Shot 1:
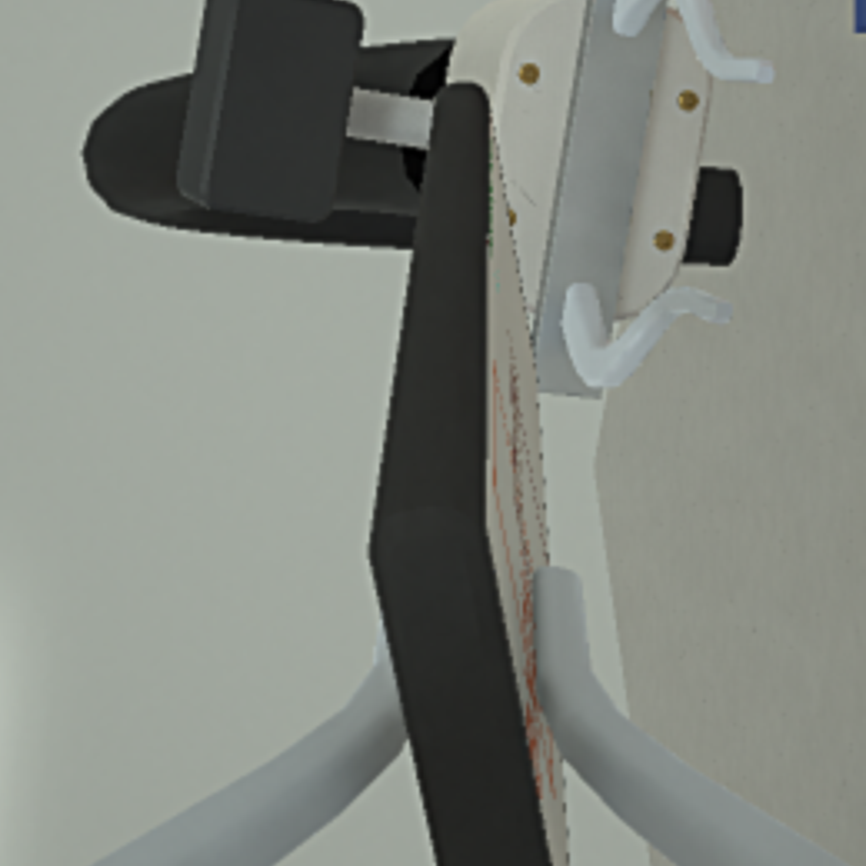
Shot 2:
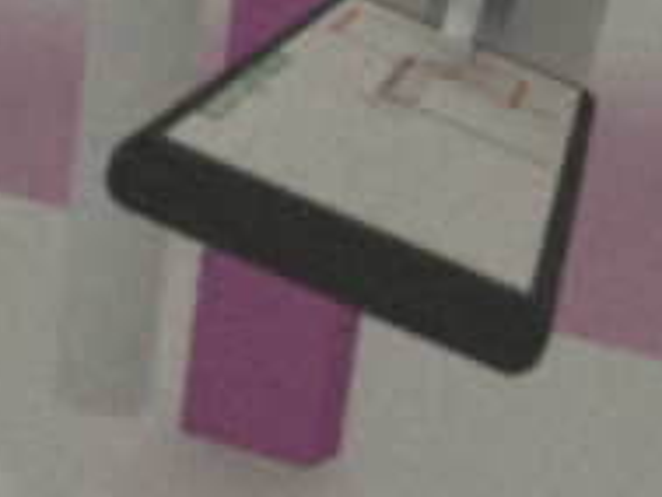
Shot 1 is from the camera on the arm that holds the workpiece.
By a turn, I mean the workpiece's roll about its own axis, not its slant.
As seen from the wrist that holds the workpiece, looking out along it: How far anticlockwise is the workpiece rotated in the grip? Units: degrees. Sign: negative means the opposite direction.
+10.7
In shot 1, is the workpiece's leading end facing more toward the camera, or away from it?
away
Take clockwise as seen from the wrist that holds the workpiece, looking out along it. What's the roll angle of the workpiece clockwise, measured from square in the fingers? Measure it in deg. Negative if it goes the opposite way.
-10.7
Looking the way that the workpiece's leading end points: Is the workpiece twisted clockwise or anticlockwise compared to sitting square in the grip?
anticlockwise
